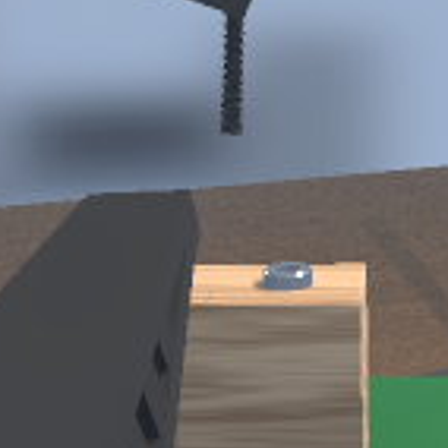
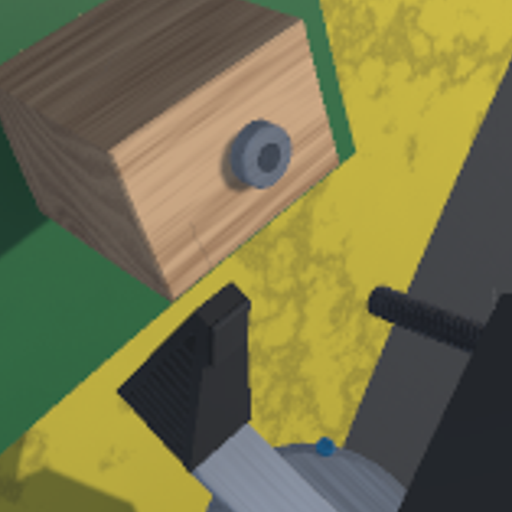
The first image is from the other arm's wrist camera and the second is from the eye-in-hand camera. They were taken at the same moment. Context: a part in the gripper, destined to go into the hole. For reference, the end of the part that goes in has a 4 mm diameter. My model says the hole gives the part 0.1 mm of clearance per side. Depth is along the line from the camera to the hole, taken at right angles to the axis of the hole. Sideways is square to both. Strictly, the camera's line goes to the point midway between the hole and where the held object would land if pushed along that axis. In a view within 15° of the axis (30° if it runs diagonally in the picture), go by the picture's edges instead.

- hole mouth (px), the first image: (287, 268)
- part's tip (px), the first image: (231, 133)
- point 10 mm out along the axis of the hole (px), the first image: (286, 214)
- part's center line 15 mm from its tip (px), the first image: (233, 44)
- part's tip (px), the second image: (376, 299)
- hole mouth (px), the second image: (269, 158)
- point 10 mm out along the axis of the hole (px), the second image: (319, 180)
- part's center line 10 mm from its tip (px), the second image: (443, 325)
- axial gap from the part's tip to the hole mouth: 25.7 mm
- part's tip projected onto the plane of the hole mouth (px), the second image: (239, 229)
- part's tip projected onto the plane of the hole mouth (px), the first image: (237, 278)

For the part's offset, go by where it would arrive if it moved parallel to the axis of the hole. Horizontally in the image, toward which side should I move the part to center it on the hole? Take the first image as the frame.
The right.

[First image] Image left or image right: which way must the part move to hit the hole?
Image right

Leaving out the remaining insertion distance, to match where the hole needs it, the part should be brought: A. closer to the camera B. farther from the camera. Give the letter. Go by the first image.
B

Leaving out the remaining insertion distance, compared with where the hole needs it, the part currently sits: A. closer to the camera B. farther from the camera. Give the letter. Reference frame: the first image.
A

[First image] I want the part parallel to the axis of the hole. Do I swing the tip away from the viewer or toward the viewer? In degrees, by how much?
away, 1°

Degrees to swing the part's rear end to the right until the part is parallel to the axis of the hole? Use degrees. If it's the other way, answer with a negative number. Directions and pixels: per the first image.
-4

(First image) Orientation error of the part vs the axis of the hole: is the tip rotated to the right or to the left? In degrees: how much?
left, 4°
